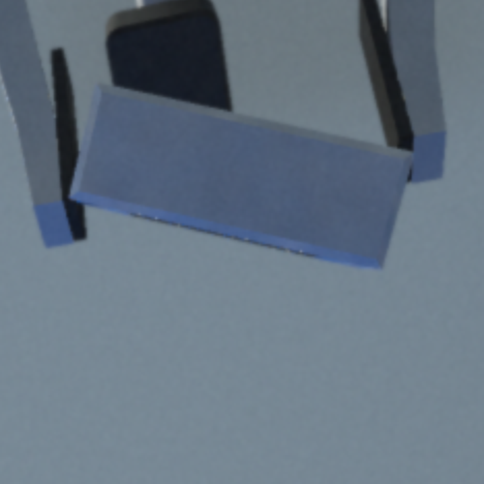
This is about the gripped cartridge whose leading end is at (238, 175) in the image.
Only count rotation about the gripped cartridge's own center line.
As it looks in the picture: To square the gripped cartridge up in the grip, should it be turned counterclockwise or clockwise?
Counterclockwise
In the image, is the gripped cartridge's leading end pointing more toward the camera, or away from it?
Toward
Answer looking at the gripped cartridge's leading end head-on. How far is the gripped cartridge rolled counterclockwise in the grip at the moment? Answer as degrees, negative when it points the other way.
-23
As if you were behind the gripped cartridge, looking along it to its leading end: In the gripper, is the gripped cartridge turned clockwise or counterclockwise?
Counterclockwise
